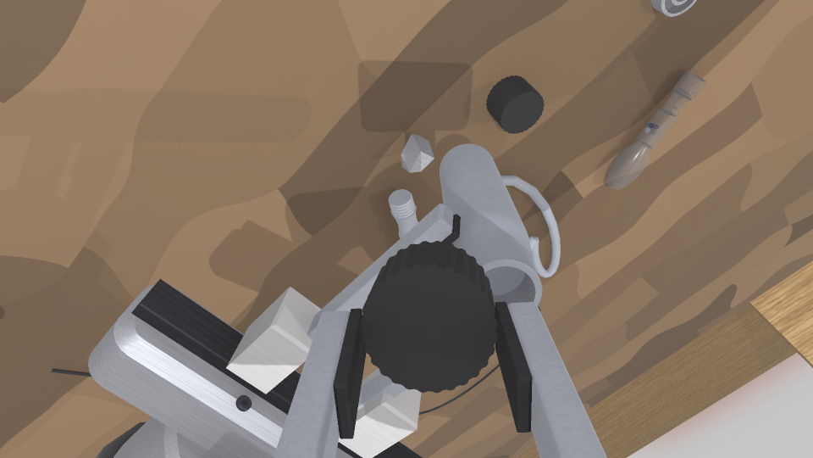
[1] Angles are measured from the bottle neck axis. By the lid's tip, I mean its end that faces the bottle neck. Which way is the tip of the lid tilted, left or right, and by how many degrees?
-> Right, 2 degrees
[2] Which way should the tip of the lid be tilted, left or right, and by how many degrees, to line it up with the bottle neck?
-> Left, 2 degrees
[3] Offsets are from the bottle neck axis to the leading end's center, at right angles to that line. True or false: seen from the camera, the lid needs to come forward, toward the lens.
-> False
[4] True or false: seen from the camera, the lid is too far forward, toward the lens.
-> True
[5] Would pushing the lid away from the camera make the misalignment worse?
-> No
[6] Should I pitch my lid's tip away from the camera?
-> No.
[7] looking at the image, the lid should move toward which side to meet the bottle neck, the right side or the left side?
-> the right side
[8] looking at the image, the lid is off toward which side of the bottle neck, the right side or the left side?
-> the left side
